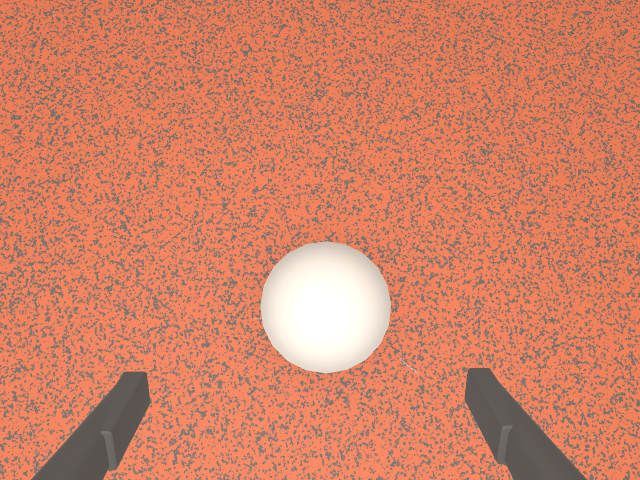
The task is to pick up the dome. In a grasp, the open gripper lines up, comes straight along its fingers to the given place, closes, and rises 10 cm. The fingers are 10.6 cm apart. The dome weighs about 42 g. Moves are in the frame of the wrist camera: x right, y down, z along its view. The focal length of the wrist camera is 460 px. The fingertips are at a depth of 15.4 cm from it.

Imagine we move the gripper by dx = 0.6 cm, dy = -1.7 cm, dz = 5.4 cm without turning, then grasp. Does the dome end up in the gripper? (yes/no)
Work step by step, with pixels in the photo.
Open fingertips: [207, 311] and [441, 309]
Their height above the table: 2.1 cm
Way in: clear.
The fingers overlap it by 1.2 cm from their tips.
They meet a corner or a slope.
That's too steep for friction to hold.
Answer: no
